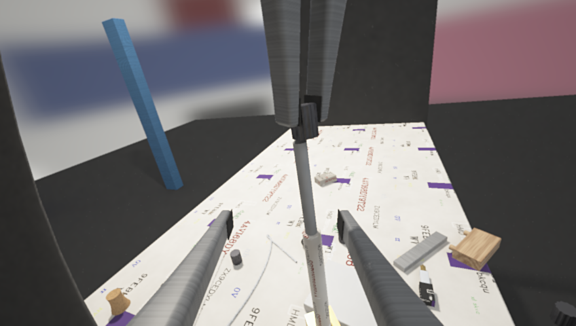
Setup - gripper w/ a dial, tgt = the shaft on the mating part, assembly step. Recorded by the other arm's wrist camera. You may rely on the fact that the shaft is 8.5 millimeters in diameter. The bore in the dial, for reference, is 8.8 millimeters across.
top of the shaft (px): (299, 141)
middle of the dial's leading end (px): (305, 137)
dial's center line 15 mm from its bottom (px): (302, 110)
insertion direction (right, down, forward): [0.15, 0.91, 0.38]
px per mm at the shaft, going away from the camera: 0.5
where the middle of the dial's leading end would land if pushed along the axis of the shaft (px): (305, 140)

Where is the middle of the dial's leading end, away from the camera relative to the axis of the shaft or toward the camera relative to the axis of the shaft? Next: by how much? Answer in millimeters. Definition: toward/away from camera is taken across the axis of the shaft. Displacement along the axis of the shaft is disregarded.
away, 1 mm

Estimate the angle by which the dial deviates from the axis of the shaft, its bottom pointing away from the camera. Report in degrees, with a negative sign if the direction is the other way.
-5

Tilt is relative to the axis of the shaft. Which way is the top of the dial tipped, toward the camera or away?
away
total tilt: 5°
